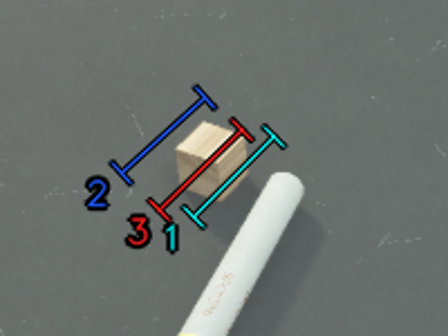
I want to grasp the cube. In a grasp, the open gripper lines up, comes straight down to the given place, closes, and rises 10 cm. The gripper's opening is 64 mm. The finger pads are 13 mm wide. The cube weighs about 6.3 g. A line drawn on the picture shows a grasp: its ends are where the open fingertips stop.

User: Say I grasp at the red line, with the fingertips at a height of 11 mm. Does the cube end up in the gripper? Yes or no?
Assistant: Yes
